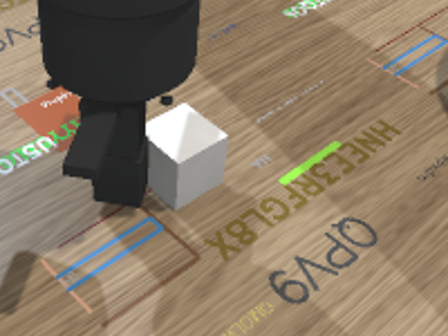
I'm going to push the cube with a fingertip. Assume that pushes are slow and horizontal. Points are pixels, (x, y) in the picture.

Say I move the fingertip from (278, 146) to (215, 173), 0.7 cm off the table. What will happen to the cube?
It slides, and turns clockwise by about 35° (seen from above).
